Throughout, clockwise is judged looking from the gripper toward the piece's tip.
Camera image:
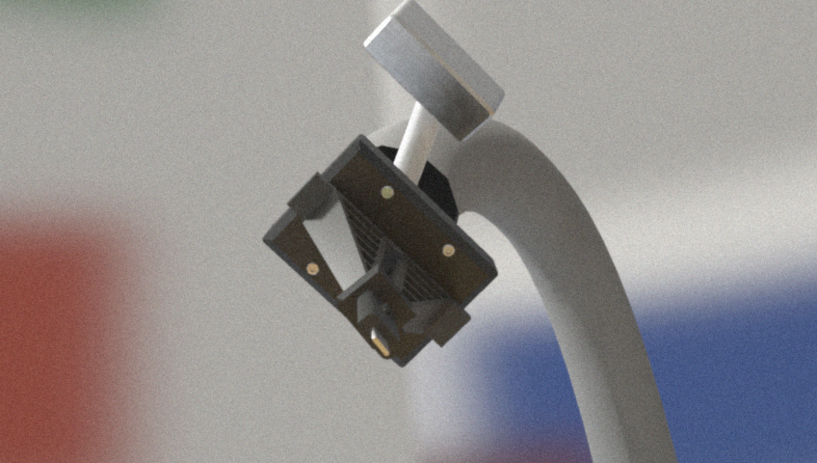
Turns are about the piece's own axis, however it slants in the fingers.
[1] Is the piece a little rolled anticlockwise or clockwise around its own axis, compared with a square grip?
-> anticlockwise
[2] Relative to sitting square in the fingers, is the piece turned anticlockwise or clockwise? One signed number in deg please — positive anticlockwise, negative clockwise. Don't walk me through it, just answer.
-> 7
